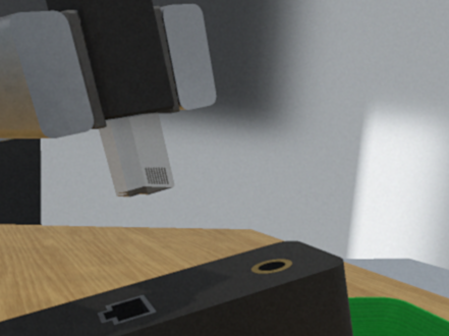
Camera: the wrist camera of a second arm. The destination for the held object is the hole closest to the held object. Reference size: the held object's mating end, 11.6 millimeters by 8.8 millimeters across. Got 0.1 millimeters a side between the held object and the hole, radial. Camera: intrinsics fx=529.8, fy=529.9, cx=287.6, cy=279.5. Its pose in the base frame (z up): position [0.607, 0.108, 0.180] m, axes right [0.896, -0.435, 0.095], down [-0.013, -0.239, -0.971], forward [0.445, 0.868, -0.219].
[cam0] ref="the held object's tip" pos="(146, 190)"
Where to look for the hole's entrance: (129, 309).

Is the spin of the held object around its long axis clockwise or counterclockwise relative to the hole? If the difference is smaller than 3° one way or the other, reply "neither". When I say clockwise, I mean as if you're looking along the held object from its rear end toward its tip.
counterclockwise
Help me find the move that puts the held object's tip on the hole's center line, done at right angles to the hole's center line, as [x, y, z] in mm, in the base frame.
[-8.8, 3.8, -2.5]
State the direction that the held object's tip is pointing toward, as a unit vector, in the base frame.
[0.28, 0.02, -0.96]
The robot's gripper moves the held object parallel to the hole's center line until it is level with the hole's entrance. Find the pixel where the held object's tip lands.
(173, 301)
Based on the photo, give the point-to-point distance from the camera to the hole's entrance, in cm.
12.4 cm
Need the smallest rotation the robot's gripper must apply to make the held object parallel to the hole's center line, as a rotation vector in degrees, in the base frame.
[-1, 0, 0]
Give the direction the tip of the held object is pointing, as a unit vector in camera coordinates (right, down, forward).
[0.15, 0.92, 0.35]
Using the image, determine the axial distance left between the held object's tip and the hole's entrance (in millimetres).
25
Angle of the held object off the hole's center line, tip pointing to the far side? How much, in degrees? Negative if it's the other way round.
1
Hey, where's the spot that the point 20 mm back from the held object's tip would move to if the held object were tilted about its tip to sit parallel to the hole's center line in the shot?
(120, 89)
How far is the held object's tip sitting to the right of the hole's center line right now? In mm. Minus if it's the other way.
10
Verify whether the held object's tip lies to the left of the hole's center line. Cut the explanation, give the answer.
no
